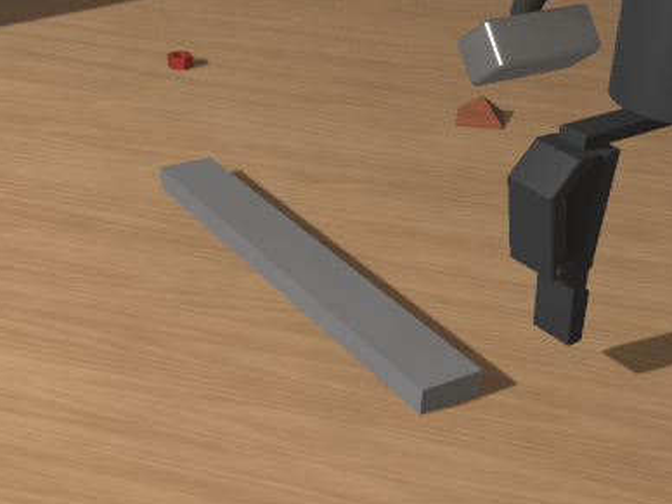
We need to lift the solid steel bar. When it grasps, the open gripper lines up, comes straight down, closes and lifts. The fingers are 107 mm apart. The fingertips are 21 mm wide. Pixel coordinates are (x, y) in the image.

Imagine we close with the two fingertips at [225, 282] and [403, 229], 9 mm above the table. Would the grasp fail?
No
